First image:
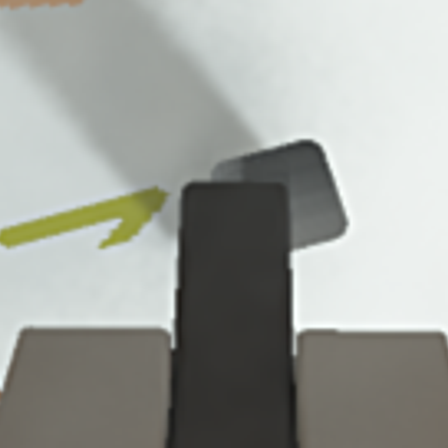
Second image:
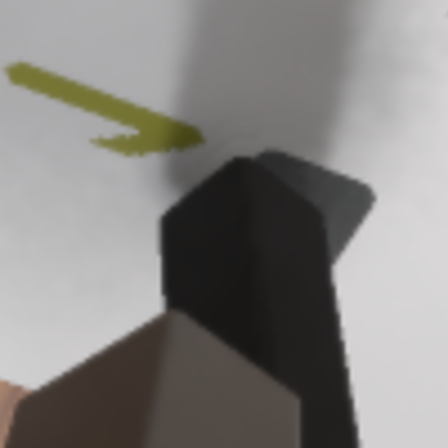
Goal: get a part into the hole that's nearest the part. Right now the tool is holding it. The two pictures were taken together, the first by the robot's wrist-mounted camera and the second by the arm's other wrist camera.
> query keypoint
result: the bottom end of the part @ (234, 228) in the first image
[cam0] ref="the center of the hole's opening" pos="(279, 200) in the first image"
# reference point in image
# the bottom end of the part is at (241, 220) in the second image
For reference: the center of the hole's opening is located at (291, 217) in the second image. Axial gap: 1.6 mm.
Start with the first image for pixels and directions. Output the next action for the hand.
Swing the part's rear end 2 deg nearer to the camera, pivoting on its tip. Twist it 18 deg anticlockwise, as seen from its rear end. Move the part 3.1 mm to the right and 1.5 mm nearer to the camera. Then slide it straight in.
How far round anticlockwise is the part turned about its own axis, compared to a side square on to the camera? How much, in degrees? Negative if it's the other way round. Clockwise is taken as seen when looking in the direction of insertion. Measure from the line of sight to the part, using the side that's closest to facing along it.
0
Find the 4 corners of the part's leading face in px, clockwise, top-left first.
(180, 180), (290, 182), (288, 275), (180, 274)
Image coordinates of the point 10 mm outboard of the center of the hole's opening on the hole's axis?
(278, 275)
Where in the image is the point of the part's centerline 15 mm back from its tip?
(233, 355)
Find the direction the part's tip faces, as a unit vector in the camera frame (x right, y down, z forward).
[-0.01, -0.40, 0.92]
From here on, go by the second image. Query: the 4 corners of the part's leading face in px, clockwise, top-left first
(150, 222), (242, 150), (331, 218), (240, 289)
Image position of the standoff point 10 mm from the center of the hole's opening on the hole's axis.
(310, 335)
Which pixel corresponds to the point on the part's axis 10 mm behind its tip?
(254, 345)
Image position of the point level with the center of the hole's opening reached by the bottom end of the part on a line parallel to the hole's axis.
(238, 203)
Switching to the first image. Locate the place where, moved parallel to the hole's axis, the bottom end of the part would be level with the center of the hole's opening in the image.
(235, 217)
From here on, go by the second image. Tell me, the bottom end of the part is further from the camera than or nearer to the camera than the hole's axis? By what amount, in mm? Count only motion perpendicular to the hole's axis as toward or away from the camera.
nearer, 1.6 mm
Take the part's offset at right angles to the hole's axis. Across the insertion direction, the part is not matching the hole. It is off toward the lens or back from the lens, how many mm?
Toward the lens, 1.6 mm.
